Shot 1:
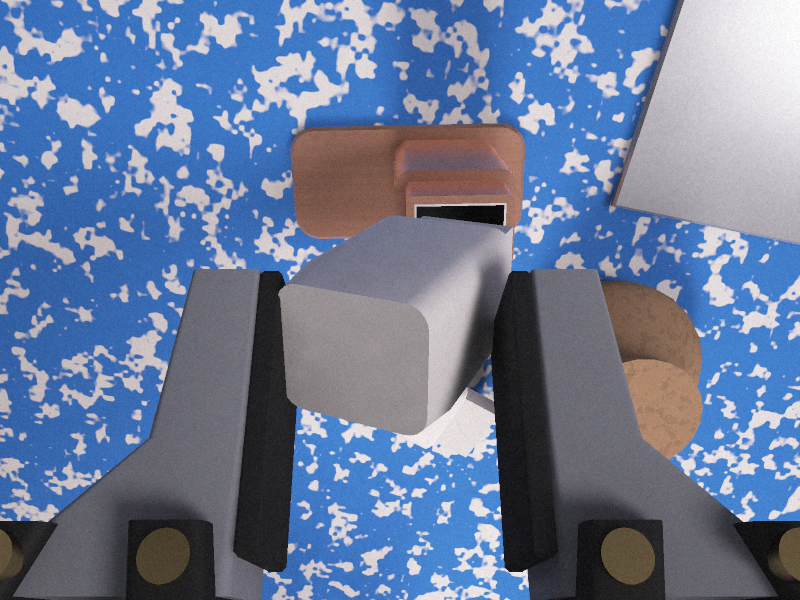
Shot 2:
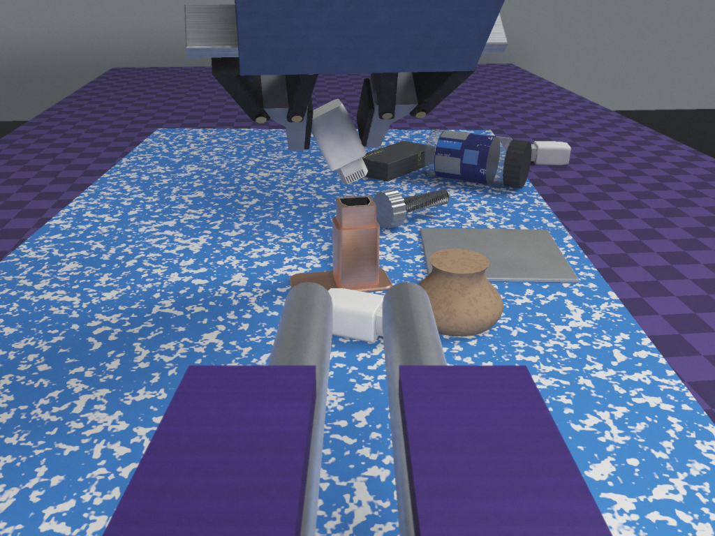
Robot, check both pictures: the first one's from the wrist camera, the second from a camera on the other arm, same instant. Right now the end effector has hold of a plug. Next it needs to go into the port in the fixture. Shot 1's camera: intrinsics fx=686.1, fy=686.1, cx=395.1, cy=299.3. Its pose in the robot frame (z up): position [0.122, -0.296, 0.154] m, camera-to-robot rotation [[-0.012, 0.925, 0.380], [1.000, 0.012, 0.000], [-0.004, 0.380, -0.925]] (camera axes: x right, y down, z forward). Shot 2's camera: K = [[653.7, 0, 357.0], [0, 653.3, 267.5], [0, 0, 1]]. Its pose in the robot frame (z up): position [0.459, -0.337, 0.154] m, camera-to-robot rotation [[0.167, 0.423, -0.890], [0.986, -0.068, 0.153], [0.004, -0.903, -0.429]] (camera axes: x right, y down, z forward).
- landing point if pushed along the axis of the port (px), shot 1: (459, 233)
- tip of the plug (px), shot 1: (466, 257)
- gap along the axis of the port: 12.4 mm
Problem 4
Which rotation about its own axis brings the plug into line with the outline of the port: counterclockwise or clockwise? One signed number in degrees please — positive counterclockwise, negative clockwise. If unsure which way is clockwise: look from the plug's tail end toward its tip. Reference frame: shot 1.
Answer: 1.2
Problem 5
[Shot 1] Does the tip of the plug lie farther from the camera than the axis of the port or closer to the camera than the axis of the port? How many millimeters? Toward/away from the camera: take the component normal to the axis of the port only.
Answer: closer, 1.2 mm
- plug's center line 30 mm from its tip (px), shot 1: (378, 335)
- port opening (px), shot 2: (355, 201)
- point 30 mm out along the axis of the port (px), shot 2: (355, 142)
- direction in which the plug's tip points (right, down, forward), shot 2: [0.40, 0.79, 0.46]
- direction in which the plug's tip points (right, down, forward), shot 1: [0.42, -0.34, 0.84]
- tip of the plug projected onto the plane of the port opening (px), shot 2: (355, 200)
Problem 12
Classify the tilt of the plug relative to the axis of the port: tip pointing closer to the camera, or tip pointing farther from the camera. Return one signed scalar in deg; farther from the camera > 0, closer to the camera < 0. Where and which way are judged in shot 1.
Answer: 7.5
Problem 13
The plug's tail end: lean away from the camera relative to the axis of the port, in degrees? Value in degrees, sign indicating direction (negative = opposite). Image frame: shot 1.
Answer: -7.5
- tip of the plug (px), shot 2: (355, 176)
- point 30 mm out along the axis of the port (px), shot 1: (479, 311)
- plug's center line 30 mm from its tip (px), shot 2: (329, 122)
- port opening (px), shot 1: (459, 240)
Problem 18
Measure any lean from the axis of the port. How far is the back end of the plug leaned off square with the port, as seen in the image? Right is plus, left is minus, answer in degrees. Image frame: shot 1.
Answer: -23.2°
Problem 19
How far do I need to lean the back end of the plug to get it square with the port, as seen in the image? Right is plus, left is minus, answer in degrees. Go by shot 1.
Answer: 23.2°
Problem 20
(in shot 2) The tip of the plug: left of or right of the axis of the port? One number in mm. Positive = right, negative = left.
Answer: -0.3
